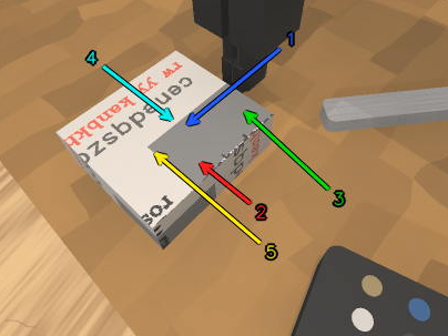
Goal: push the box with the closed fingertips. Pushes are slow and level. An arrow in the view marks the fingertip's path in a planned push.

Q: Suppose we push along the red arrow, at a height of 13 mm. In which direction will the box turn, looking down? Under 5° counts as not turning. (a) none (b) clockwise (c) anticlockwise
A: a
